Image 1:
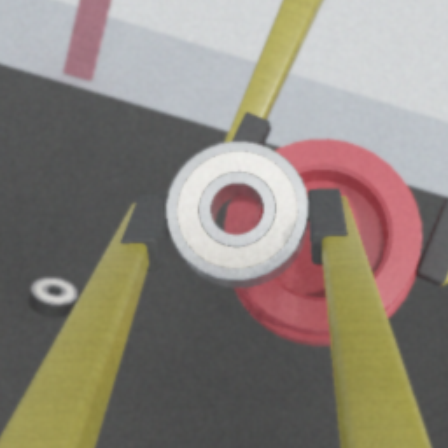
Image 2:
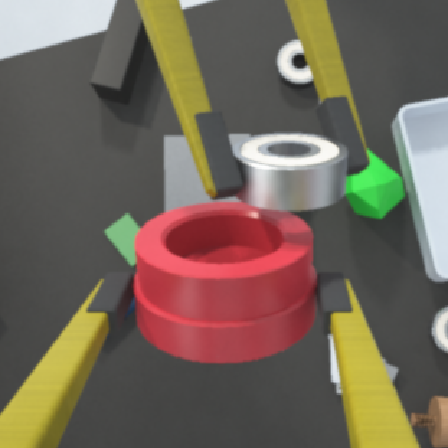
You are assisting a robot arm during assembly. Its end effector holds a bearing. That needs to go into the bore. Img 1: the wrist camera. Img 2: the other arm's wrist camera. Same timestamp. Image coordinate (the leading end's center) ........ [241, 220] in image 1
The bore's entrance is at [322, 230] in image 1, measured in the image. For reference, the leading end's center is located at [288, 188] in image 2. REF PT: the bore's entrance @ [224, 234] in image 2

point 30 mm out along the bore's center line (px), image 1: [326, 197]
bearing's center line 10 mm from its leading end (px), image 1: [237, 209]
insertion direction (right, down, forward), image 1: [0.02, 0.30, 0.95]
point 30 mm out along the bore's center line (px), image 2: [220, 123]
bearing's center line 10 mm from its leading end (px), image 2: [289, 153]
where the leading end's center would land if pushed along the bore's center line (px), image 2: [288, 222]
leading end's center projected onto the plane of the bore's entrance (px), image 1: [244, 230]
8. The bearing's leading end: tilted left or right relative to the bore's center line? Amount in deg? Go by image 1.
0°
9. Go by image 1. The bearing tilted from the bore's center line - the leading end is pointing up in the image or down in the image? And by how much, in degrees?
0°
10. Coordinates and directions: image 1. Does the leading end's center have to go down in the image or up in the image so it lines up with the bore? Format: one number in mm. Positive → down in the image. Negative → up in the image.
0
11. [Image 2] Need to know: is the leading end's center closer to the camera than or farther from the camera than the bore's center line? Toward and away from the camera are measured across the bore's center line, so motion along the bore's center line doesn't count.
farther
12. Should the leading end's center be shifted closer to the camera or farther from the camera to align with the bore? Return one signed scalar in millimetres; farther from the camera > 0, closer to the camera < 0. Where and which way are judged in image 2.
-7
